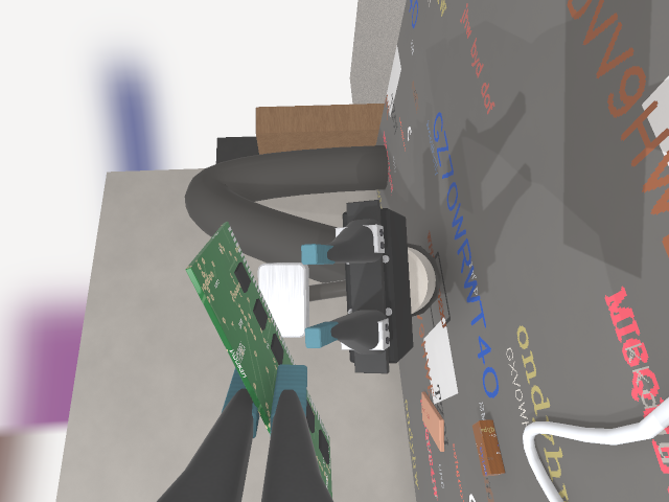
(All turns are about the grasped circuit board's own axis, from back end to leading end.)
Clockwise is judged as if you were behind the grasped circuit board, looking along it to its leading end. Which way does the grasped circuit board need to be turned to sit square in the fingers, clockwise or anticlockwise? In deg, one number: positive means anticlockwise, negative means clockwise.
-24.5
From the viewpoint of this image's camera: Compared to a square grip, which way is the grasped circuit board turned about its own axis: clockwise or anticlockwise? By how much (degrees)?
24.5° anticlockwise
